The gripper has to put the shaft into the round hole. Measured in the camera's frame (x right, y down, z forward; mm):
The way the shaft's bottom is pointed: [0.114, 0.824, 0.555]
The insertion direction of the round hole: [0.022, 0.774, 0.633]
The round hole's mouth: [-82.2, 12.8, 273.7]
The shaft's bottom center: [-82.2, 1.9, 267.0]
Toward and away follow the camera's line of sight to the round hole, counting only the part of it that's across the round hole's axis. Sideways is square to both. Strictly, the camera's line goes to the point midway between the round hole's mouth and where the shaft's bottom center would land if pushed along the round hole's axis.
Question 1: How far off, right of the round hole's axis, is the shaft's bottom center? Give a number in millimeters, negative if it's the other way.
0.9

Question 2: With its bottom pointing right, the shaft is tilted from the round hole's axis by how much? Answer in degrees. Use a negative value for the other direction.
2.8

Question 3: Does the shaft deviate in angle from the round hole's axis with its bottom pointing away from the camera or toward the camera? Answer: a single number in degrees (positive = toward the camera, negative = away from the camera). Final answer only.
6.9

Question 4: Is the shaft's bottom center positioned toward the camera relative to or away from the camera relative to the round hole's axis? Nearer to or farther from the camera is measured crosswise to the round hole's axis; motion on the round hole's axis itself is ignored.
away
